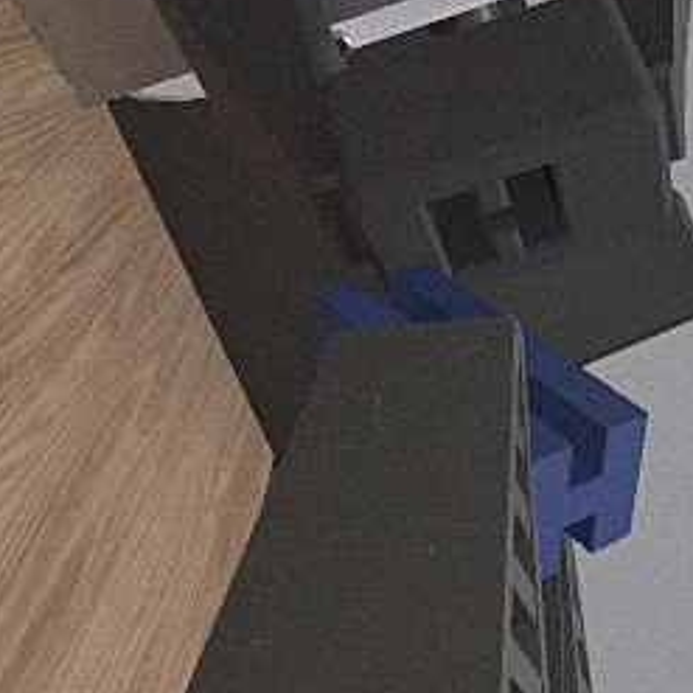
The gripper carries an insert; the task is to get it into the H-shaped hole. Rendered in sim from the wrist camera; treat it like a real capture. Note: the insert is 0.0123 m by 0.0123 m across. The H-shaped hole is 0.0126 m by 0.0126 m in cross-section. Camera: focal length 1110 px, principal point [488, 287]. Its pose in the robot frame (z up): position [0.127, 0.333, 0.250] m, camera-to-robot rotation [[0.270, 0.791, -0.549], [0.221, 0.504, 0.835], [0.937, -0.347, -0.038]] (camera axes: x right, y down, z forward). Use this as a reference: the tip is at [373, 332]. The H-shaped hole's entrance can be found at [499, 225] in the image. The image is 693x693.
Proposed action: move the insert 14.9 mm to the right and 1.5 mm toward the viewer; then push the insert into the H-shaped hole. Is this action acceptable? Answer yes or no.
No. Tilt the insert's tail end 26° to the left and 19° away from the viewer, pivoting on its tip. Roll it 27° anticlockwise, as seen from its tail end. Then make that move, and push it straight in.

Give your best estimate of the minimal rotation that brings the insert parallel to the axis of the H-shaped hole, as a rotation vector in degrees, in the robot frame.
[0, 29, 14]

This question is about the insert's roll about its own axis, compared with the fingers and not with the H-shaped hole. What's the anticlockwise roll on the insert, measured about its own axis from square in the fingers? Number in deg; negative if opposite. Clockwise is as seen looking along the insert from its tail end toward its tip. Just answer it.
-31

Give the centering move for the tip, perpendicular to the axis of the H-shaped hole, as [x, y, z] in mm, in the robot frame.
[0.4, 0.1, 15.0]

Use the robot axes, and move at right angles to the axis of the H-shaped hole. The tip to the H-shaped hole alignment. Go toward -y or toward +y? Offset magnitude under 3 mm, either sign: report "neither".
neither
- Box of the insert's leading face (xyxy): [317, 262, 426, 404]
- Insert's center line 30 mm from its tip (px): [576, 497]
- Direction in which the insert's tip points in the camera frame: [-0.60, -0.40, 0.69]
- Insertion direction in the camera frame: [-0.25, -0.80, 0.55]
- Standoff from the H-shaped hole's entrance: 7.3 mm
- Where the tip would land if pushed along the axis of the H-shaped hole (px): [359, 273]
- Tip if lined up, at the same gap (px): [518, 283]
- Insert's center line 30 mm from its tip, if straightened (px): [442, 631]
